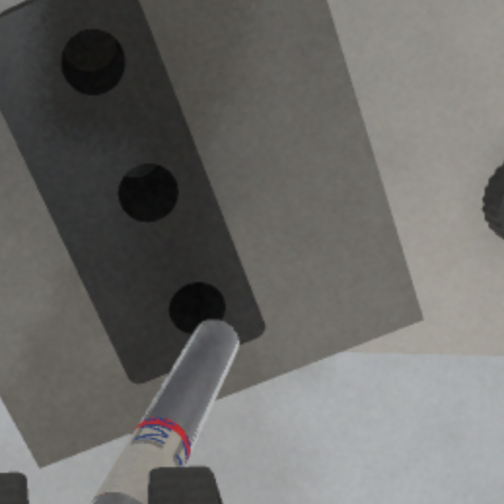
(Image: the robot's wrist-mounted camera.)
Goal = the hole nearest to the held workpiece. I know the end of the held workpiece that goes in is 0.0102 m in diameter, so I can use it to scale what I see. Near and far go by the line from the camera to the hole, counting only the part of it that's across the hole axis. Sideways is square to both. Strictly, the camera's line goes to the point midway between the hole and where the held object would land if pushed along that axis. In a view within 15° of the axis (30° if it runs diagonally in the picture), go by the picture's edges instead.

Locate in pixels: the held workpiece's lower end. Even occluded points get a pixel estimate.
(216, 339)
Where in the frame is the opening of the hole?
(197, 308)
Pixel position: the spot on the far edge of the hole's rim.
(206, 332)
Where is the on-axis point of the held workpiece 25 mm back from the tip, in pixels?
(189, 391)
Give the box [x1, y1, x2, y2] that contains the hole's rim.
[168, 282, 225, 334]
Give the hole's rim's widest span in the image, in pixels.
57
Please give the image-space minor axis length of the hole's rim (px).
52
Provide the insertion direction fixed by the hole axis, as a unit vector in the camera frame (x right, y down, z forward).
[-0.04, -0.38, 0.93]
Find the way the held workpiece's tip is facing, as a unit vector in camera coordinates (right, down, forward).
[0.34, -0.35, 0.87]
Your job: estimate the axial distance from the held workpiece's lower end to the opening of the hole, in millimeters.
10
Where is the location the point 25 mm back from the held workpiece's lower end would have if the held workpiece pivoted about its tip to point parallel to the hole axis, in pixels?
(238, 396)
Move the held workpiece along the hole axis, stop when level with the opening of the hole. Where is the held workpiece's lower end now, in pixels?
(209, 320)
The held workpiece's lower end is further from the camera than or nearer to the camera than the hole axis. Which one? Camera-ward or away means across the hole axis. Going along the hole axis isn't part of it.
further
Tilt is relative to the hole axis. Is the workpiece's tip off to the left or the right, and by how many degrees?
The right, 20°
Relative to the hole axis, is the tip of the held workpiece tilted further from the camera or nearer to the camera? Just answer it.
further
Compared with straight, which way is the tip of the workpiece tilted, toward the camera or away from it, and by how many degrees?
Away from the camera, 8°
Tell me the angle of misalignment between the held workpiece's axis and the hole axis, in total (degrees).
22
